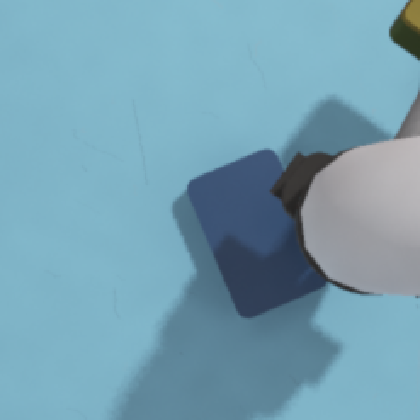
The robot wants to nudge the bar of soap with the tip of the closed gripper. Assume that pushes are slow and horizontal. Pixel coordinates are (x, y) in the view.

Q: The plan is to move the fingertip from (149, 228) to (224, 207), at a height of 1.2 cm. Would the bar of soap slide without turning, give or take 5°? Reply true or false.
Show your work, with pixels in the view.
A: In the view, it goes mostly right.
The center of mass is at (257, 233).
The push's line passes above the center of mass.
Pushing right, above the center of mass, turns it clockwise.
Answer: false
